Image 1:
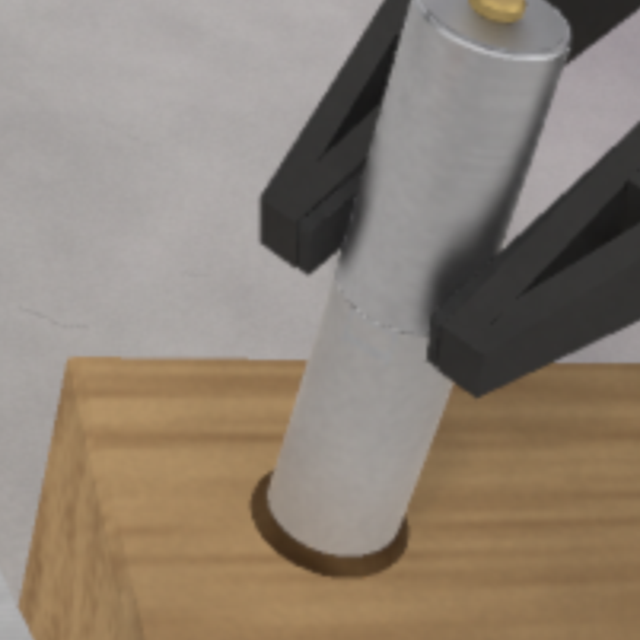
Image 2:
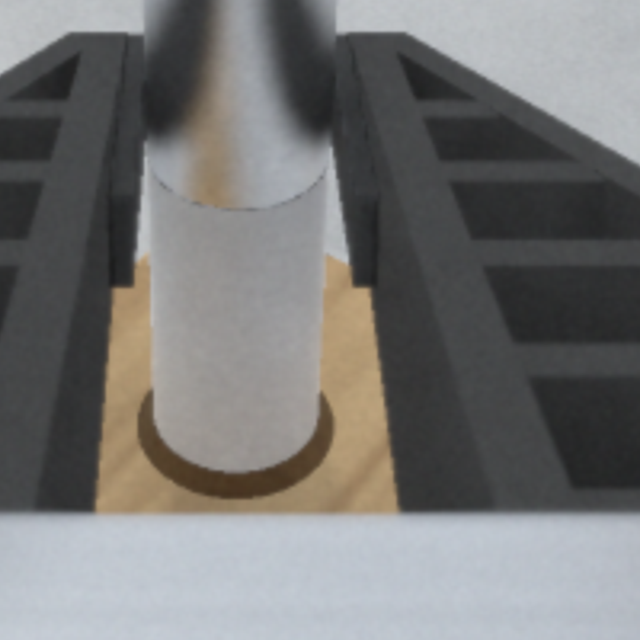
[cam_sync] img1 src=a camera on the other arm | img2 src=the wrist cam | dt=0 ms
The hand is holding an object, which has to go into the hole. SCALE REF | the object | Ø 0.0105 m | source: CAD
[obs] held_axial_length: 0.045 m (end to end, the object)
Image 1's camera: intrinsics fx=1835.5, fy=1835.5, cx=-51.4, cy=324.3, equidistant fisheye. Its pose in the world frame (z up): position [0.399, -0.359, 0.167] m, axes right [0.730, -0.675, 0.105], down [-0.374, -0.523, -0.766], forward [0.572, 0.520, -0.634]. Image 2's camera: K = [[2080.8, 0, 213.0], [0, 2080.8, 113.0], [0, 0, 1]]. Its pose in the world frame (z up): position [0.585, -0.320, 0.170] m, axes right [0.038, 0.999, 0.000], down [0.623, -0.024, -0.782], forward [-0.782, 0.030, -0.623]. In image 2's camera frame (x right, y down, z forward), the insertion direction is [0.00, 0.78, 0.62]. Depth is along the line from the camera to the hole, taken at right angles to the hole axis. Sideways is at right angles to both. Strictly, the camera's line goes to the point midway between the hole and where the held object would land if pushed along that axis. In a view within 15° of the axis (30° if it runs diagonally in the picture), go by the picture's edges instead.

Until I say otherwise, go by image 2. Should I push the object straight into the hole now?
Yes. It's lined up and straight, so slide it straight in.
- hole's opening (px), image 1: (330, 517)
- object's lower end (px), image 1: (333, 509)
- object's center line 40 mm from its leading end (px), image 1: (478, 64)
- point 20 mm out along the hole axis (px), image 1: (398, 317)
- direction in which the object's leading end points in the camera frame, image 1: [-0.11, 0.77, 0.63]
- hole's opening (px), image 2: (235, 423)
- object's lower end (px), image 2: (235, 413)
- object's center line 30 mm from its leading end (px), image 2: (239, 34)
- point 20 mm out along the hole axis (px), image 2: (237, 186)
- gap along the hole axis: 0.9 mm
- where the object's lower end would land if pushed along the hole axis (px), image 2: (235, 423)
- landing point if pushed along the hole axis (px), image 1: (330, 517)
